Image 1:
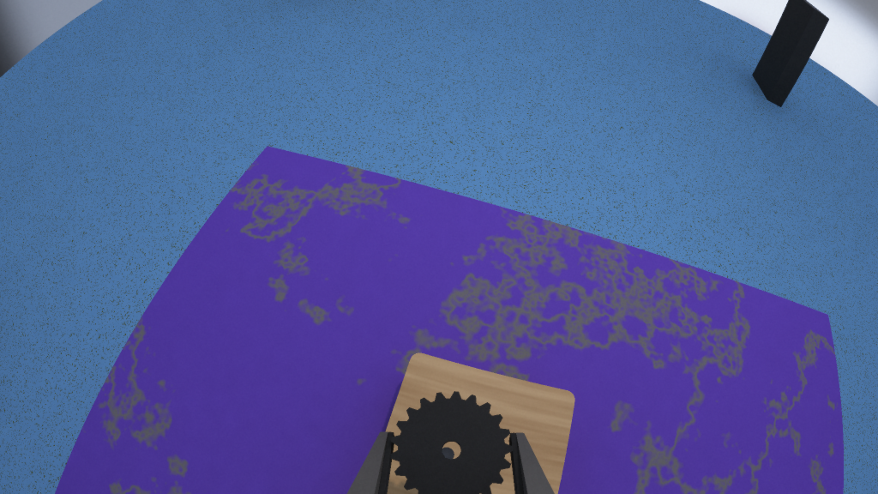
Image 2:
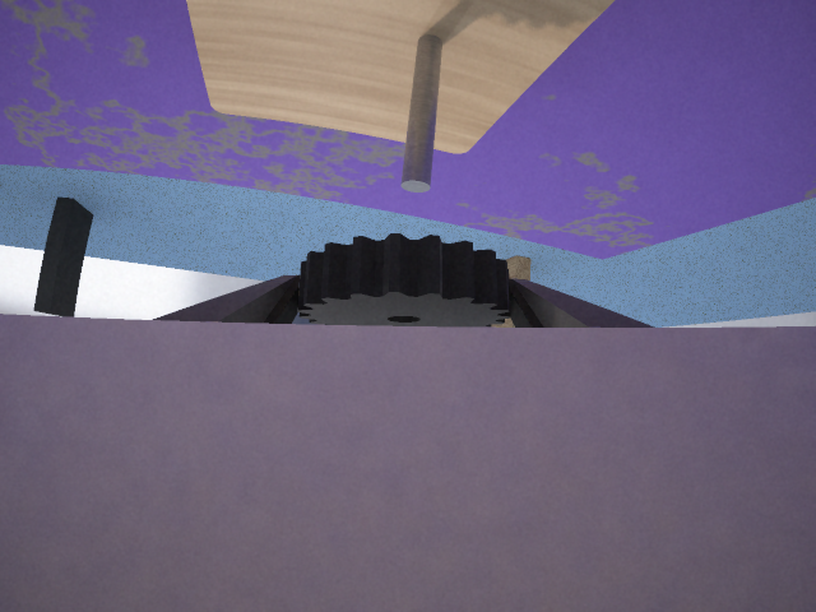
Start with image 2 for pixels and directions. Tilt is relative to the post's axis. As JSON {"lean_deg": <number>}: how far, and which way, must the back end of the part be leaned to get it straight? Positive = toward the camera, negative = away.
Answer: {"lean_deg": -5}
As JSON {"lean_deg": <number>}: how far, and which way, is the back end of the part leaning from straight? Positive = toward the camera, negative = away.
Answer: {"lean_deg": 5}
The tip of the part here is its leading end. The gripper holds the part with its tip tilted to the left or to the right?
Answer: The tip is tilted to the left.
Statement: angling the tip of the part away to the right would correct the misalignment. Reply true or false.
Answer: true
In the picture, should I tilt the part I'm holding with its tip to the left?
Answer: No
